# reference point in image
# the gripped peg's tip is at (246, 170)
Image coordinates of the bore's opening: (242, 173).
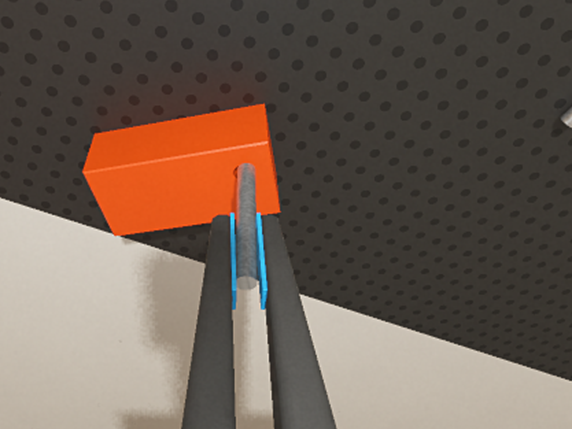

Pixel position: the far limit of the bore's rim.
(242, 180)
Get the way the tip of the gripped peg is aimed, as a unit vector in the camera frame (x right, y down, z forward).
[0.04, -0.74, 0.68]
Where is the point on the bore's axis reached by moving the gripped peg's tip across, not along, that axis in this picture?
(242, 180)
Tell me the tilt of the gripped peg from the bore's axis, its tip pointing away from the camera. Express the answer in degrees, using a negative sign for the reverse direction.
-2
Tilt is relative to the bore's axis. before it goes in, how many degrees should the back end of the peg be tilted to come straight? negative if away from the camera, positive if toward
+2°
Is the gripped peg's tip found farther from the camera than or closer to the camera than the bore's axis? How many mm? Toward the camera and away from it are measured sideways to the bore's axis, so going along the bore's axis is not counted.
closer, 4.3 mm
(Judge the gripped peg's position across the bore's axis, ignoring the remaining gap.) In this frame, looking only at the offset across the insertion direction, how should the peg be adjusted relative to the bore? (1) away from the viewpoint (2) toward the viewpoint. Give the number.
1
